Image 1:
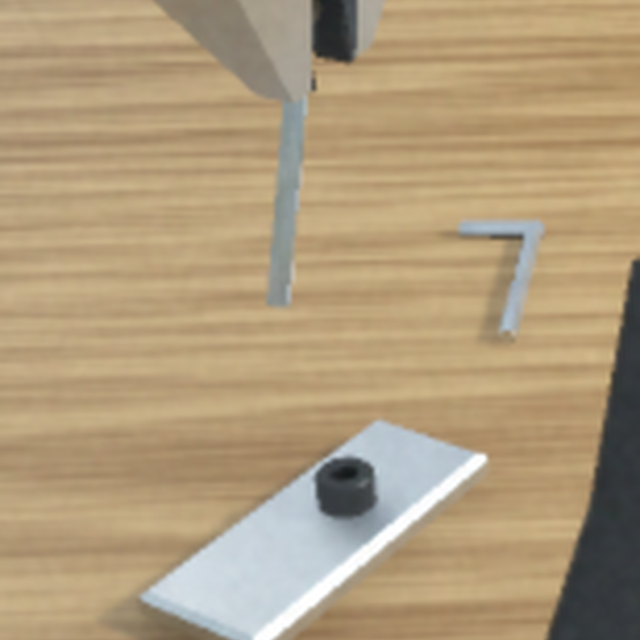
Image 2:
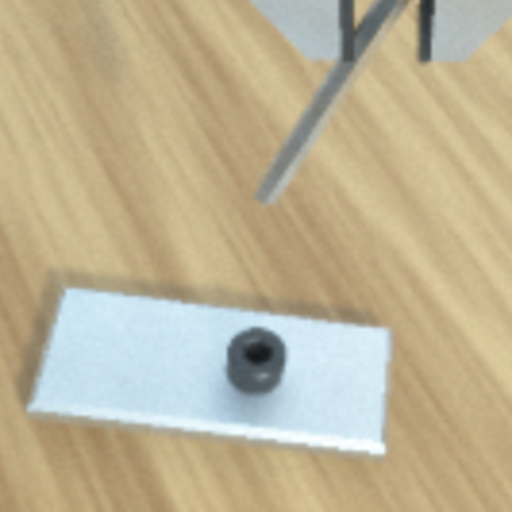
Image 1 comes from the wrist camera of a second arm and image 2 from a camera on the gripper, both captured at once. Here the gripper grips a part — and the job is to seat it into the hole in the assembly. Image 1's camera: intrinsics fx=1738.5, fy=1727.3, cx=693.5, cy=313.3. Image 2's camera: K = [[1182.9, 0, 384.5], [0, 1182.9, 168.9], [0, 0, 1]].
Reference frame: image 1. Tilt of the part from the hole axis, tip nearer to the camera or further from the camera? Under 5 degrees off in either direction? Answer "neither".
Nearer

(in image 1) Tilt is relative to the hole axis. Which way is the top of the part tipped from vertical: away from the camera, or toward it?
away

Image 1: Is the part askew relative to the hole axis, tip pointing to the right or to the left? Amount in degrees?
Left, 12 degrees

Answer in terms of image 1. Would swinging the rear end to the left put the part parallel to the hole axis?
Yes

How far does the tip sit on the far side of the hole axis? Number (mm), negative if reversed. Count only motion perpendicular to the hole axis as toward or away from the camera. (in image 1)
3.0

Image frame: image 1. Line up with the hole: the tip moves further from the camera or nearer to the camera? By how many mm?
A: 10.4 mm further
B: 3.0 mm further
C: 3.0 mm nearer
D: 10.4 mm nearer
C

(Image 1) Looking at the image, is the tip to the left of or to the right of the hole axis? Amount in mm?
Left, 5.7 mm

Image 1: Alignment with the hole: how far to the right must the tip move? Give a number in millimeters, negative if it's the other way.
5.7

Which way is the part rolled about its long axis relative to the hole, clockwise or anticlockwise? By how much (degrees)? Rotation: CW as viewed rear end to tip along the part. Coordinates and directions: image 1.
Can't tell exactly from this view: somewhere between 15 degrees clockwise and 25 degrees anticlockwise. I'd look again from closer, or from another side.
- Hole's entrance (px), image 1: (344, 471)
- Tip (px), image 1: (278, 305)
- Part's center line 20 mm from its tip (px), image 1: (291, 153)
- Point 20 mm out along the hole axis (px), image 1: (329, 345)
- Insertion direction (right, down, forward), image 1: [0.00, 0.87, 0.49]
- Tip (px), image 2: (264, 196)
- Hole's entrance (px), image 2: (257, 351)
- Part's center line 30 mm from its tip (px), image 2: (370, 33)
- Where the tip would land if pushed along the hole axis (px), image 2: (249, 311)
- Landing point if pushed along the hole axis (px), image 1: (299, 465)

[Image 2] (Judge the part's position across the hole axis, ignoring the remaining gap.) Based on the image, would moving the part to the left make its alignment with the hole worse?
Yes
